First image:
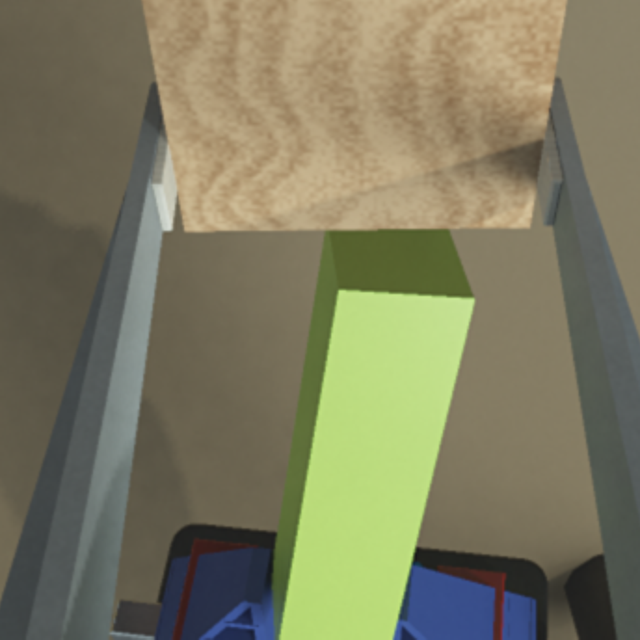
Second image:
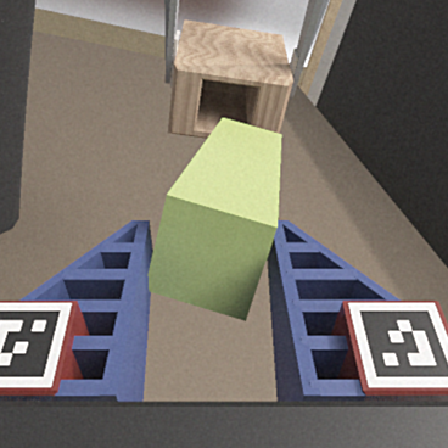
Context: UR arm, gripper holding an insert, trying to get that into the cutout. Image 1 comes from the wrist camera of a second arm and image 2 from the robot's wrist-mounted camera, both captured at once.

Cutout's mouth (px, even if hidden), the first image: (351, 158)
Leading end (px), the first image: (397, 257)
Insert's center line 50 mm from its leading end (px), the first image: (357, 458)
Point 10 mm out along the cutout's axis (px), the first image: (351, 200)
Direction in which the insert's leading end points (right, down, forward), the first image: [0.14, -0.88, -0.46]
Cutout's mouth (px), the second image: (225, 109)
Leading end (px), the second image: (243, 154)
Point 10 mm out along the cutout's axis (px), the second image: (225, 120)
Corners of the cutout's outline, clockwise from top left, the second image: (202, 79), (258, 88), (247, 136), (195, 129)
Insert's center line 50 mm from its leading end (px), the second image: (230, 192)
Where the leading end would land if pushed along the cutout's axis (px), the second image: (242, 119)
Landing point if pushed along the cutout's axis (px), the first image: (400, 142)
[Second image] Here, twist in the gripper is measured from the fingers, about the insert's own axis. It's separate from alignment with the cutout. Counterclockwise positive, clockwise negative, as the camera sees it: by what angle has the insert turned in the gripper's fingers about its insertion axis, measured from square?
-14°
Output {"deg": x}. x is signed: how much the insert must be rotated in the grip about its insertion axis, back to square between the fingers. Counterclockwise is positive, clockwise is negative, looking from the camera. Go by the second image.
{"deg": 14}
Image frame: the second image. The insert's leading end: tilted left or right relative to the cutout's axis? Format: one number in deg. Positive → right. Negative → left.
6
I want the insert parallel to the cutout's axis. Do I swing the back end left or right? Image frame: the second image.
Right
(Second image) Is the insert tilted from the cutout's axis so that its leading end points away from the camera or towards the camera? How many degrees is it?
Away, 19°
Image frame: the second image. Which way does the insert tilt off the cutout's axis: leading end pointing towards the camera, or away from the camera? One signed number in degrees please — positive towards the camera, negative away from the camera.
-19
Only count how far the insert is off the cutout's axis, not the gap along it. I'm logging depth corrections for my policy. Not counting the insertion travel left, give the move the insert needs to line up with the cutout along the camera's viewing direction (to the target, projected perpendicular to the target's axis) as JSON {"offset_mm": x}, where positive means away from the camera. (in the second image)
{"offset_mm": -5.3}
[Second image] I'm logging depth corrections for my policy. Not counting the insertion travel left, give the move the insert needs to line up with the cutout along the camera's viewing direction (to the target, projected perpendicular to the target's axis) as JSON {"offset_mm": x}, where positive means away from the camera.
{"offset_mm": -5.3}
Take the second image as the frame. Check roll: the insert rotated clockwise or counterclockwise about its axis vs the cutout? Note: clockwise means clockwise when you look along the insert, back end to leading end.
Clockwise
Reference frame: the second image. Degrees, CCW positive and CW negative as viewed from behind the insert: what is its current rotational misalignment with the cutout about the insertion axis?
-5°
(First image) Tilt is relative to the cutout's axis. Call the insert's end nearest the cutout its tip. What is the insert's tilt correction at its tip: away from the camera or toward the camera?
The tip needs 18° toward the camera.
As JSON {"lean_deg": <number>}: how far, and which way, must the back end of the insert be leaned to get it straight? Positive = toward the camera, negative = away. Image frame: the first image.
{"lean_deg": -18}
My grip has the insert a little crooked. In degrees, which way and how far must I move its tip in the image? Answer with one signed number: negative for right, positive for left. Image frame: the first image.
9°
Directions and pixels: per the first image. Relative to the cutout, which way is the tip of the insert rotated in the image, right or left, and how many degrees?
Right, 9 degrees
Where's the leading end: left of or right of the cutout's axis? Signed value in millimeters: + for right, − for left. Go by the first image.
8.3
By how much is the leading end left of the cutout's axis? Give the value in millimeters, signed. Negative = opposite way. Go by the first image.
-8.3
